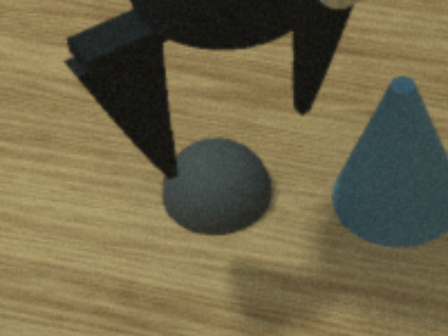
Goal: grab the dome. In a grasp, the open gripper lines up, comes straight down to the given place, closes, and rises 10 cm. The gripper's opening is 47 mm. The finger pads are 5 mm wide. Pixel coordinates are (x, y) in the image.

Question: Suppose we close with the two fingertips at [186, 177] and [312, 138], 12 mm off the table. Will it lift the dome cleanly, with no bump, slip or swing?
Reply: No.
